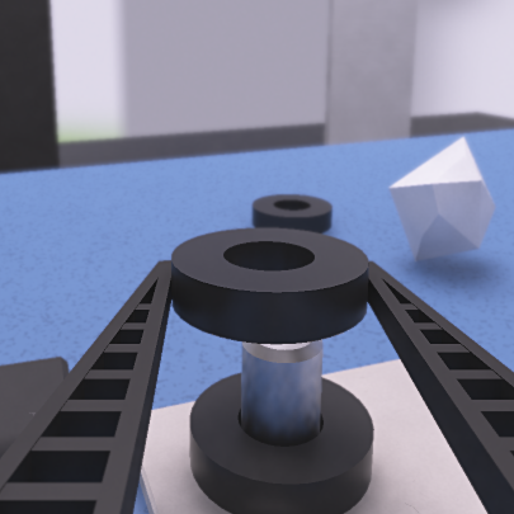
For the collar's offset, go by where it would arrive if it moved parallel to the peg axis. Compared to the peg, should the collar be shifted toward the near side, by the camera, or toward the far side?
Toward the far side, 3 mm.
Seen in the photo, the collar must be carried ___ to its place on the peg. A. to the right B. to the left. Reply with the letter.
A
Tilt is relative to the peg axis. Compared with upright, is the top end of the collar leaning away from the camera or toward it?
away
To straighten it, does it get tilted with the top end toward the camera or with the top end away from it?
Top toward
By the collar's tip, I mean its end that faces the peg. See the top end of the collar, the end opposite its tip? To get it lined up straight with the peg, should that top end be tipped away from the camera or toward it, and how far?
Toward the camera, 3 degrees.
